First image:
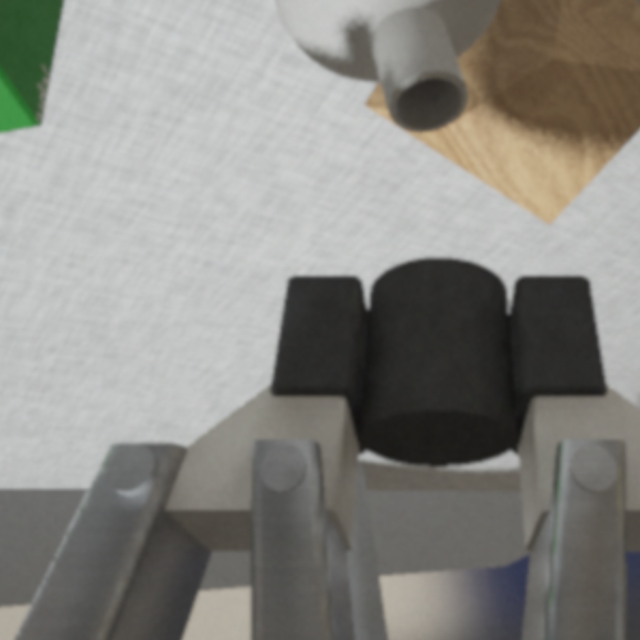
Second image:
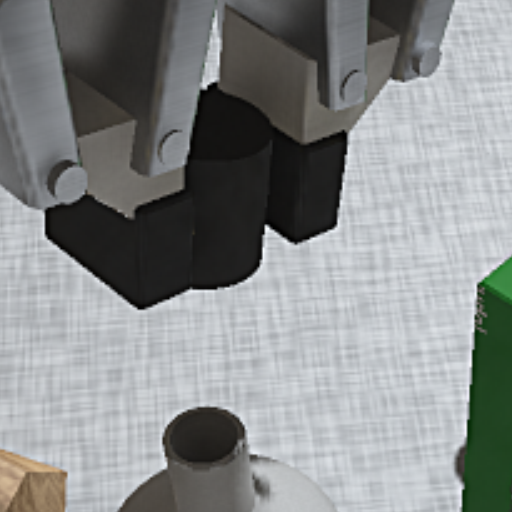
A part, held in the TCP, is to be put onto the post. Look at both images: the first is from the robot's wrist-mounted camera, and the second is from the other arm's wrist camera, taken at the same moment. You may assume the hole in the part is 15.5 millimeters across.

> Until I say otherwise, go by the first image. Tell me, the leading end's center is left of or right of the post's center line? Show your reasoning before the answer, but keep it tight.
Leading end at [438, 294], post at [428, 104]
Gap along the axis ≈ 34.2 mm
Pushed straight on, it lands at [393, 120]
Its miss has a component of 38.3 px left
Scale that way ≈ 6.04 px/mm
Offset = 38.3 / 6.04 = 6.3 mm
Answer: Left
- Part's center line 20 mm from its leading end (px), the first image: [438, 440]
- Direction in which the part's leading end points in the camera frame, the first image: [0.00, -0.78, 0.62]
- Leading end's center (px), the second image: [196, 252]
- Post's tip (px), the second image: [204, 437]
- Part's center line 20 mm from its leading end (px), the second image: [202, 124]
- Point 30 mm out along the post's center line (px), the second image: [179, 303]
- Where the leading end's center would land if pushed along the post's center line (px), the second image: [222, 409]
